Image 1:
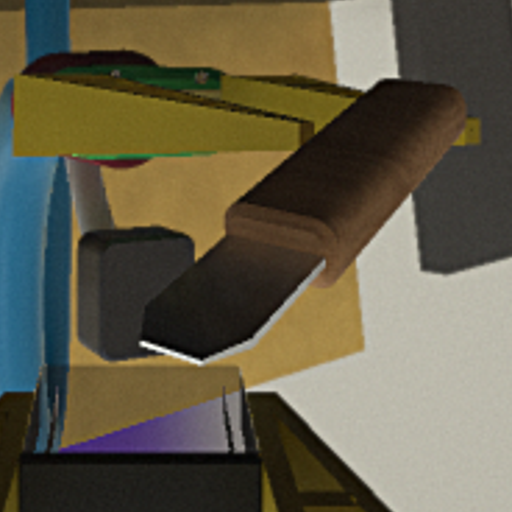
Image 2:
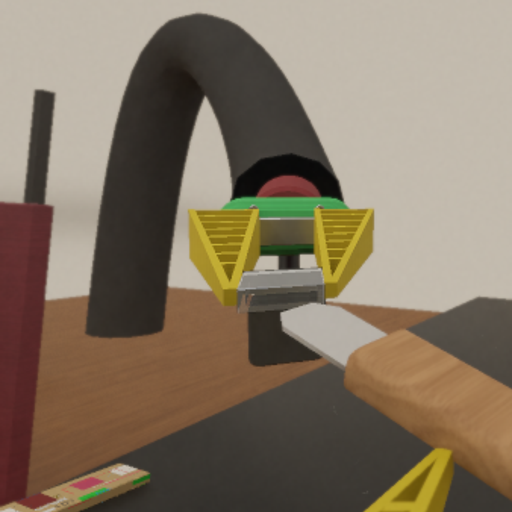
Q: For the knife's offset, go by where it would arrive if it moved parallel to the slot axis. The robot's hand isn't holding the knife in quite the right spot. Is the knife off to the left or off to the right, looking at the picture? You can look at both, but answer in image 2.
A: It's off to the right.

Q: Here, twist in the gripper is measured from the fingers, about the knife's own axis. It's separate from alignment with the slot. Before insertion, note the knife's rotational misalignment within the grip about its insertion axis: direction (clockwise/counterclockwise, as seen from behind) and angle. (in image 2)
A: Clockwise, 22.6°

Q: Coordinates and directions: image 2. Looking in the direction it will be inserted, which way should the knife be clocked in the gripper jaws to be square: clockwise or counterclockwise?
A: Counterclockwise

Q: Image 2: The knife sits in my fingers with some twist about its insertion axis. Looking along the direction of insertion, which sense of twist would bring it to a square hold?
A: Counterclockwise

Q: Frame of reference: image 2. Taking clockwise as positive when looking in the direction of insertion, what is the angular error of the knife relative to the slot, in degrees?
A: 1.7°

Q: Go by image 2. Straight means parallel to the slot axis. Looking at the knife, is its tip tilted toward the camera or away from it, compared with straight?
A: toward

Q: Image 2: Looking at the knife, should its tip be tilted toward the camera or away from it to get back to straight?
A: away

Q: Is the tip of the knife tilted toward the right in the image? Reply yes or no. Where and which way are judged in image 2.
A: no

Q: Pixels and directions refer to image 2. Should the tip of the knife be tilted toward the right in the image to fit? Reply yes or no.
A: yes

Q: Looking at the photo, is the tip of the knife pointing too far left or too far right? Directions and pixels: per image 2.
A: It's pointing too far left.

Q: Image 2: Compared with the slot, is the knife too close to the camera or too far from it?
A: Too close

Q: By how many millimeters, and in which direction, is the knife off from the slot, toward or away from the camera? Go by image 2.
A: 1.8 mm toward the camera
